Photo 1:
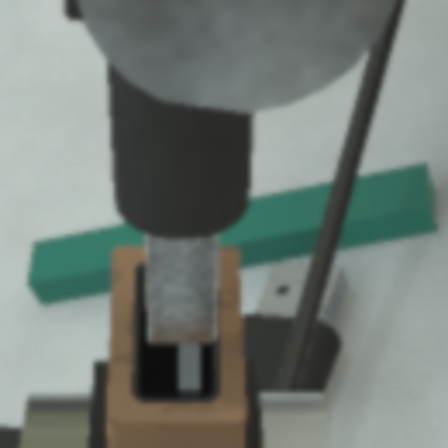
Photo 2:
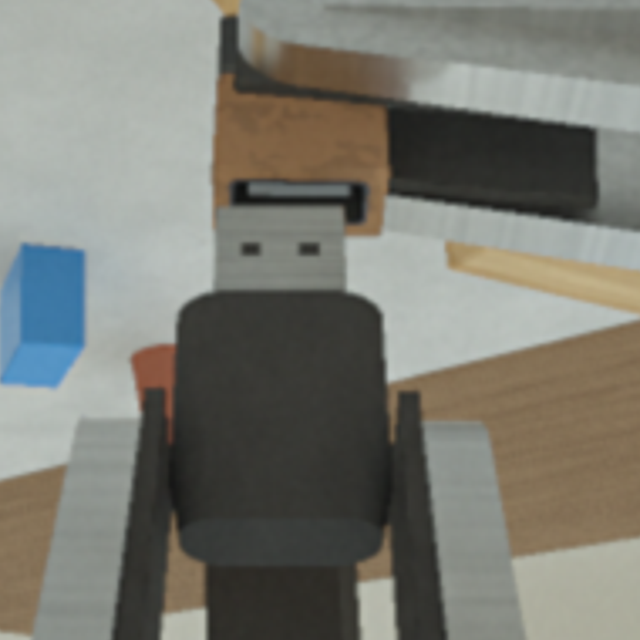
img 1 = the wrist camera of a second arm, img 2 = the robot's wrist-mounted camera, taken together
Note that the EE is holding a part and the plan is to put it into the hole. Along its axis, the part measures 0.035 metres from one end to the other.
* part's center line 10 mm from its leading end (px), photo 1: (180, 167)

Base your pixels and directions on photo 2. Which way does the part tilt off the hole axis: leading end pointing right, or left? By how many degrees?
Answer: left, 1°
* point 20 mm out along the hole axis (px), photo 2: (298, 364)

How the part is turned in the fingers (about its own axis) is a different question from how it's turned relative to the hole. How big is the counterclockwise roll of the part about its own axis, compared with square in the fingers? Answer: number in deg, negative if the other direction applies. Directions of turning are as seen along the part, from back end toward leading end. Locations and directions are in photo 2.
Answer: 0
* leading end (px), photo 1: (181, 279)
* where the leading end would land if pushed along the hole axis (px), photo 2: (279, 199)
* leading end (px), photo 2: (279, 221)

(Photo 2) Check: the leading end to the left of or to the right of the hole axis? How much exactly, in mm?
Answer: left, 1.8 mm
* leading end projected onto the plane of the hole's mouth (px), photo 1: (181, 310)
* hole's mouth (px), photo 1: (176, 328)
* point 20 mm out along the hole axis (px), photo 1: (176, 91)
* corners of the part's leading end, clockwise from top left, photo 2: (215, 204), (344, 204), (342, 238), (216, 238)
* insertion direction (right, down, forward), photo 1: [0.00, 0.65, 0.76]
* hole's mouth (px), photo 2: (298, 202)

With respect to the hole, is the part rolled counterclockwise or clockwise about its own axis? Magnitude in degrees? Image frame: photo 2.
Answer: counterclockwise, 1°
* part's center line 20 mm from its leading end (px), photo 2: (280, 389)

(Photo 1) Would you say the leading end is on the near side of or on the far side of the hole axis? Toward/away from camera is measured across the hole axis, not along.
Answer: far side

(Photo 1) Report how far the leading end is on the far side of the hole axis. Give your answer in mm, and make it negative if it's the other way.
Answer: 1.8
